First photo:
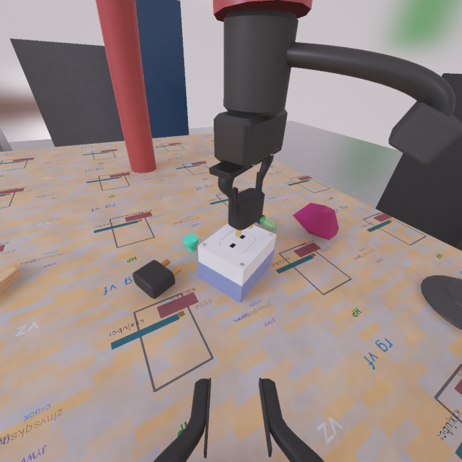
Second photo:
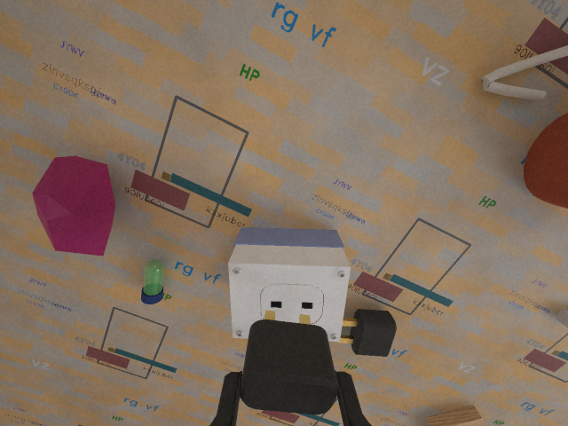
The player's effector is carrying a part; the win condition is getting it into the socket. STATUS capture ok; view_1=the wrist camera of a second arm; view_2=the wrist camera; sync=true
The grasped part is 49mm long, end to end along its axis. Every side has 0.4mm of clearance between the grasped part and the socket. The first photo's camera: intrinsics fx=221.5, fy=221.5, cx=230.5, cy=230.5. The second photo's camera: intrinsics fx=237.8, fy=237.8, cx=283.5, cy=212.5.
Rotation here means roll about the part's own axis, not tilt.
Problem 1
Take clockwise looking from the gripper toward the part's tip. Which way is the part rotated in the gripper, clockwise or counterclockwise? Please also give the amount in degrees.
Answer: clockwise, 7 degrees
